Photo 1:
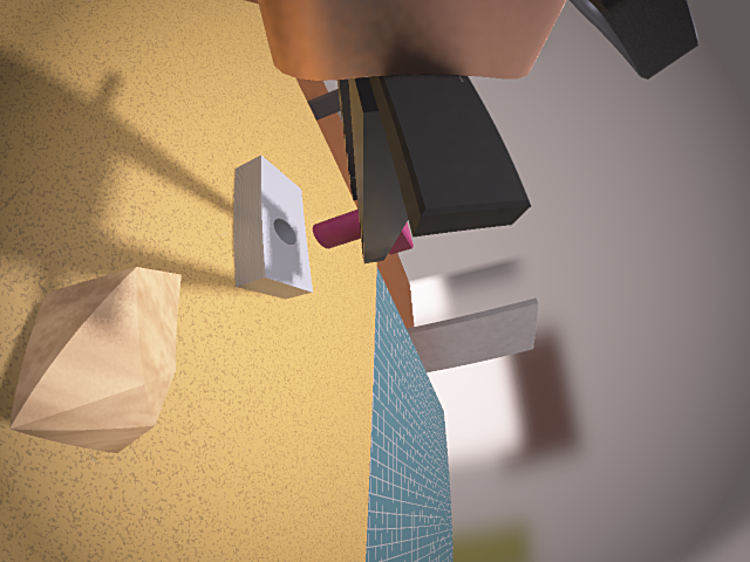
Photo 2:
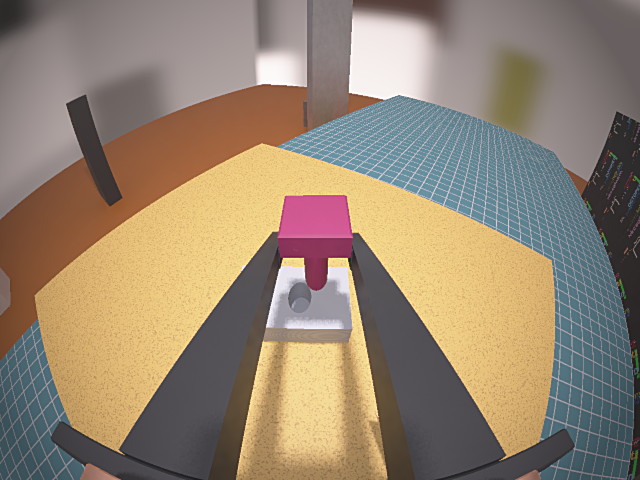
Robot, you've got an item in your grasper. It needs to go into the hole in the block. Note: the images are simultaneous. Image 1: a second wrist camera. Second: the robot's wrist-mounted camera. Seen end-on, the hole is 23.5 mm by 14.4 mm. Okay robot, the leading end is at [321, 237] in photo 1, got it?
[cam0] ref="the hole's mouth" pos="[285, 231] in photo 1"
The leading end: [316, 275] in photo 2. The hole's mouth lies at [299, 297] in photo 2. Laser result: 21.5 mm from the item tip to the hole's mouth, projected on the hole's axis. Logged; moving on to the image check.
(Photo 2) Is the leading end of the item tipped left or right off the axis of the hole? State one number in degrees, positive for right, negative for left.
1
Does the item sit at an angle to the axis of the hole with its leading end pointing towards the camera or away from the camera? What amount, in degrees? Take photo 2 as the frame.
0 degrees
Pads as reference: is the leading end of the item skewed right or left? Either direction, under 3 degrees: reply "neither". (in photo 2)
neither
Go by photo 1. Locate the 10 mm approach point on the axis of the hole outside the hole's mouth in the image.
[300, 226]
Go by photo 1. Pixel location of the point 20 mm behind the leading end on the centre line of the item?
[356, 225]
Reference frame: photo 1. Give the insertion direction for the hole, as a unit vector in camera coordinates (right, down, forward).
[-0.93, 0.23, 0.27]
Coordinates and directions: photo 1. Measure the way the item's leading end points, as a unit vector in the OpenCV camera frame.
[-0.93, 0.25, 0.26]
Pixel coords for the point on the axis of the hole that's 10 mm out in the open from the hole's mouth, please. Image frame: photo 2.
[299, 287]
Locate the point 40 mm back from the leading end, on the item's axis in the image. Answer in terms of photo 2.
[315, 219]
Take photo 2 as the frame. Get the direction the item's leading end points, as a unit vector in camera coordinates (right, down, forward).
[0.02, 0.72, 0.69]
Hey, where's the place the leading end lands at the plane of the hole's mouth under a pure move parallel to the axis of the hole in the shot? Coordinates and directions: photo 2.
[315, 297]
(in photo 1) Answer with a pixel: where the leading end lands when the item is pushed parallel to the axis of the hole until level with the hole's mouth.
[287, 248]
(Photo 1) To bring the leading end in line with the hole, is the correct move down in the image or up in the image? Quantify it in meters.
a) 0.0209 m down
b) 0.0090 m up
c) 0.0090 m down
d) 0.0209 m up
b
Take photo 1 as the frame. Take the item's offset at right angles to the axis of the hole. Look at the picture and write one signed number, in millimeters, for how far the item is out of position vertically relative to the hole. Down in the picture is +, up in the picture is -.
+9.0 mm
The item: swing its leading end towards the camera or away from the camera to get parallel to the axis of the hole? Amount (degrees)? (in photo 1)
away, 1 degree
